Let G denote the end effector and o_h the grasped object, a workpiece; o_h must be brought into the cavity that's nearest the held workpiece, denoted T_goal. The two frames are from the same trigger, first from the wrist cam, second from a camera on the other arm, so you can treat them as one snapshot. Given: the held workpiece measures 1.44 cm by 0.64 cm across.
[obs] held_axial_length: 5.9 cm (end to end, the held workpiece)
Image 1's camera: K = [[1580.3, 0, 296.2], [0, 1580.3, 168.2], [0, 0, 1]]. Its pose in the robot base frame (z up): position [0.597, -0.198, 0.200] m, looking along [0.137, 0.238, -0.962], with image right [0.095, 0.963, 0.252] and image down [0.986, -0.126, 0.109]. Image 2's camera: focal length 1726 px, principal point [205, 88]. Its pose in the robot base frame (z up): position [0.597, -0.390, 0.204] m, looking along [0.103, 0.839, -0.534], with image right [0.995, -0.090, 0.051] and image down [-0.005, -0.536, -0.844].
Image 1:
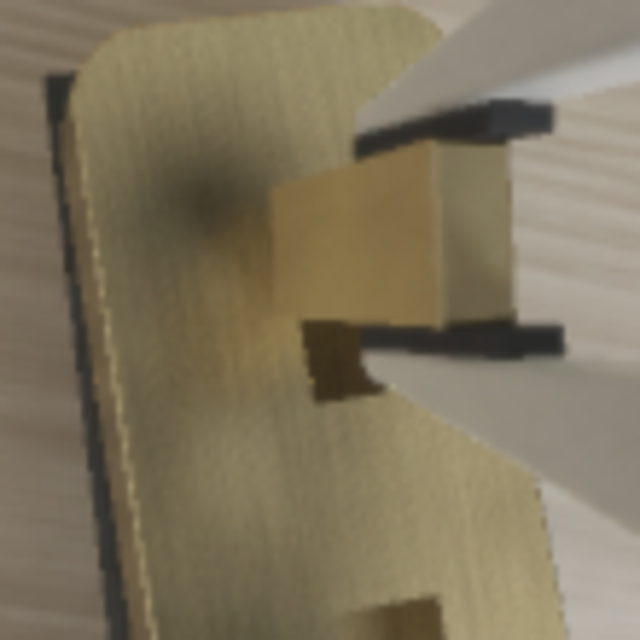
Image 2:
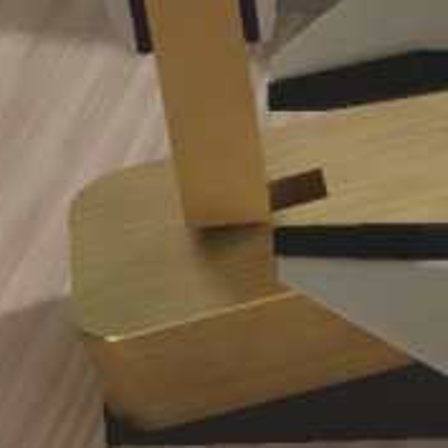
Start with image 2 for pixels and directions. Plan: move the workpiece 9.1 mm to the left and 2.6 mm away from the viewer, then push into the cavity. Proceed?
Not yet. That move goes the wrong way. Tilt the workpiece's back end 7 degrees to the left, pivoting on its leading end. Roll it 6 degrees anticlockwise, as seen from its back end. Move the workpiece 9.1 mm to the right and 2.6 mm away from the viewer. Then slide it straight in.
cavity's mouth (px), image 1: [338, 326]
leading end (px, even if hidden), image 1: [299, 251]
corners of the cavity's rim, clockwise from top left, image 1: [288, 259], [361, 248], [387, 393], [313, 405]
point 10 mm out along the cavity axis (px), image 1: [360, 316]
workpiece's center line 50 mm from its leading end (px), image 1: [439, 235]
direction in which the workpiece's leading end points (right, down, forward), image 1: [-0.23, 0.08, 0.97]
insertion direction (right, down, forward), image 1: [-0.21, 0.20, 0.96]
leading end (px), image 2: [228, 215]
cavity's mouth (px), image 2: [277, 194]
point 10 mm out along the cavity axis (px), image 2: [264, 149]
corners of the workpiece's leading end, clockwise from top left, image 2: [189, 209], [267, 201], [267, 221], [189, 228]
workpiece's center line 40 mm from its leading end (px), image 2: [195, 14]
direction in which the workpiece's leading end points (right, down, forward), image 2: [0.14, 0.83, 0.55]
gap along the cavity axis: 1.0 mm
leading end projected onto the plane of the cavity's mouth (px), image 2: [229, 219]
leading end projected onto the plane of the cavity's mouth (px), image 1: [297, 252]
